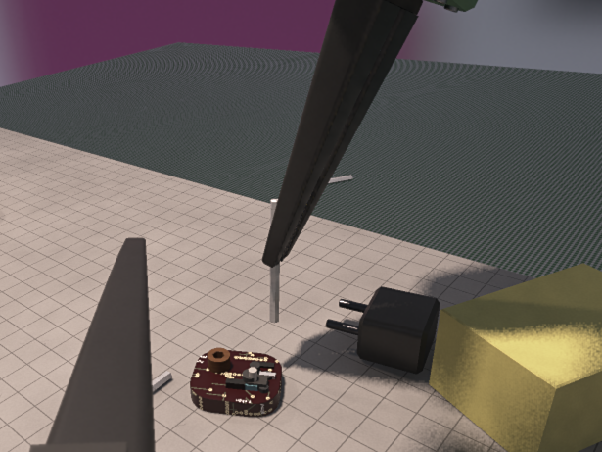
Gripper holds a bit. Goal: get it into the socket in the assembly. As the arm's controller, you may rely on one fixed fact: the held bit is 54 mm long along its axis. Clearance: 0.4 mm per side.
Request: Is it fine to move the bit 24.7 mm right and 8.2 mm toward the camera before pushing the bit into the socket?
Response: No. That move goes the wrong way. Swing the bit's rear end 12° toward the camera, pivoting on its tip. Roll it 15° counterclockwise, as seen from its rear end. Shift the bit 24.7 mm left and 8.2 mm toward the camera. Then push it straight in.

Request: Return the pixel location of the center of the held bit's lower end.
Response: (273, 321)

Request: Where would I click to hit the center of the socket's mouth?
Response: (218, 354)

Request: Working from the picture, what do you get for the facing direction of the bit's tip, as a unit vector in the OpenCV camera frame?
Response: [0.03, 0.96, 0.29]

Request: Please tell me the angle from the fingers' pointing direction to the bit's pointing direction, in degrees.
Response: 22

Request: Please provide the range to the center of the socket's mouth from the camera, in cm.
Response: 26.4 cm

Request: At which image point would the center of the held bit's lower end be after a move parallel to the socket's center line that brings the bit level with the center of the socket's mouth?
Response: (274, 342)
